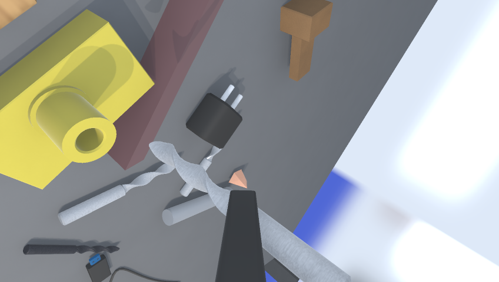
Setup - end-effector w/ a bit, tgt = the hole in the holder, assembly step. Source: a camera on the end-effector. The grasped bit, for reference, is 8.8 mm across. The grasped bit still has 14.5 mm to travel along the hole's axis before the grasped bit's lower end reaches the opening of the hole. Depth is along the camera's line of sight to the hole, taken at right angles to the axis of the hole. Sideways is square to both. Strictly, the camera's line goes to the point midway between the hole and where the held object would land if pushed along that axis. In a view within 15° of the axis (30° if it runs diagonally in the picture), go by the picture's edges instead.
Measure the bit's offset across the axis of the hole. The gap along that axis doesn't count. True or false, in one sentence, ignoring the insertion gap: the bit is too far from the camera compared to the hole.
True, it is too far from the camera.
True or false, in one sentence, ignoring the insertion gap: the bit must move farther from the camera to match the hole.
False, it must not move farther from the camera.
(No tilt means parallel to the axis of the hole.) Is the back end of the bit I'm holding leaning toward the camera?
Yes.
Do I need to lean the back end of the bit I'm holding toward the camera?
No.
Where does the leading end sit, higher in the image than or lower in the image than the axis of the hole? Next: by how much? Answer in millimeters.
higher, 17.3 mm
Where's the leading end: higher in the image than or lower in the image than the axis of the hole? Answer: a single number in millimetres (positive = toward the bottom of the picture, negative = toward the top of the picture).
-17.3
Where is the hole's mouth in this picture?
(91, 140)
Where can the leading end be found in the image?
(157, 145)
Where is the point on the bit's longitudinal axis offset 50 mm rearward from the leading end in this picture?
(229, 202)
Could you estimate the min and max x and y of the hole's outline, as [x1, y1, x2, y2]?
[76, 128, 104, 152]
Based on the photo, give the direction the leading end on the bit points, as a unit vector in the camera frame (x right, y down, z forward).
[-0.70, -0.39, 0.60]
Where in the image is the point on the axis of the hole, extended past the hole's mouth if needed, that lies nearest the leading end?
(109, 158)
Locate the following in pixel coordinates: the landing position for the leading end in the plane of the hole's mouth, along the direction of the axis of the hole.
(139, 129)
